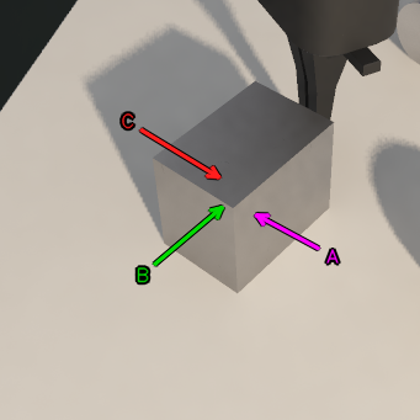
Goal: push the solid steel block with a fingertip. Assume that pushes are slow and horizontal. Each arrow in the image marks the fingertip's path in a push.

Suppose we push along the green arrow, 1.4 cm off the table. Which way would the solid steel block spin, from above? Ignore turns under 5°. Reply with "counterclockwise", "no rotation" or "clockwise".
clockwise
